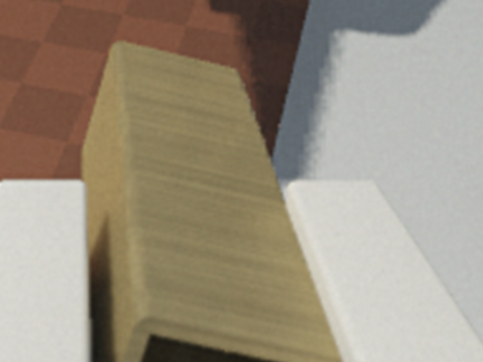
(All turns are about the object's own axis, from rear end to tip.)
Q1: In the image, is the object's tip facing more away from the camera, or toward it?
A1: Away
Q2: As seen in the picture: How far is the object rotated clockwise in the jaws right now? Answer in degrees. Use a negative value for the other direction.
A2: 14.3
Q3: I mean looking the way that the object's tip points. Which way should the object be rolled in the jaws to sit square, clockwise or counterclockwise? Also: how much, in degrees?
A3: Counterclockwise, 14.3°
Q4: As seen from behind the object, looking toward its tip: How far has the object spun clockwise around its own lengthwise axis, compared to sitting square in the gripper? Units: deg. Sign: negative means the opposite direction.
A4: 14.3
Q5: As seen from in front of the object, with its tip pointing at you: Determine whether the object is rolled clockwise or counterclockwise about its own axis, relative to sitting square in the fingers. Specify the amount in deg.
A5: Counterclockwise, 14.3°
